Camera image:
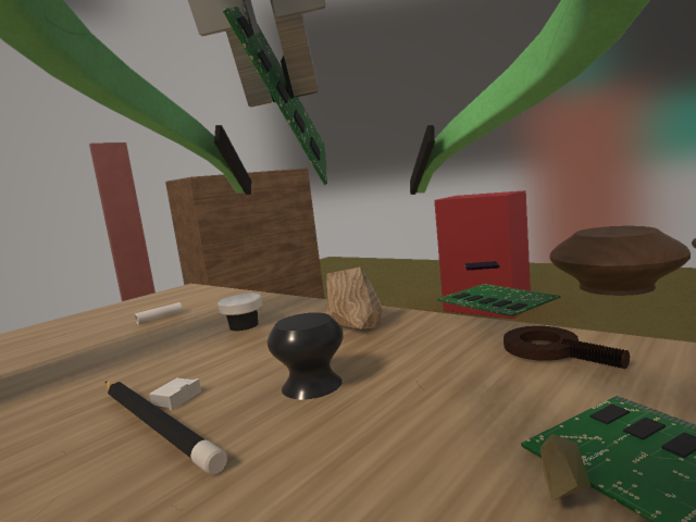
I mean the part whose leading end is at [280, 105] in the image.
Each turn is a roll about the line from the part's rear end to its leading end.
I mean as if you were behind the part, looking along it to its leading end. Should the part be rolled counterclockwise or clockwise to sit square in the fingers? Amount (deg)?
16 degrees counterclockwise
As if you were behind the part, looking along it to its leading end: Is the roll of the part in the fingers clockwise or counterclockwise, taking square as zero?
clockwise
